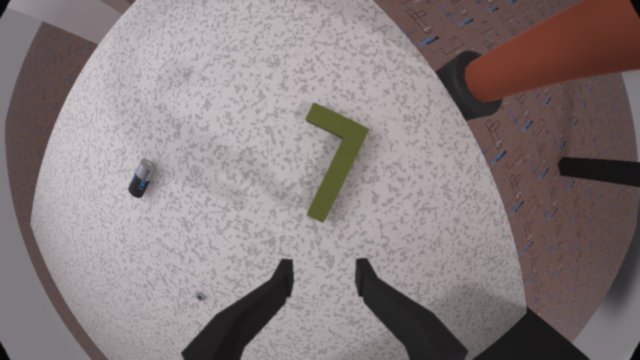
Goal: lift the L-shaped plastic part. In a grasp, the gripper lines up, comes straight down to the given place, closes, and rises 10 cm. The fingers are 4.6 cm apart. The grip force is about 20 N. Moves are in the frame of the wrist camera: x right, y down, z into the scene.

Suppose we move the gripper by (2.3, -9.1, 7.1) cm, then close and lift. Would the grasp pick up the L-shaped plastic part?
Yes

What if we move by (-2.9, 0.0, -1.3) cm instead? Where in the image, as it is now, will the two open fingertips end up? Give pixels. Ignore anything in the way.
(251, 275) and (316, 278)

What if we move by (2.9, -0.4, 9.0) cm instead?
(328, 236) and (368, 235)

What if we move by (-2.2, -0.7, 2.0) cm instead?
(269, 252) and (324, 253)

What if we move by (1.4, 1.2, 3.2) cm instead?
(313, 269) and (364, 268)
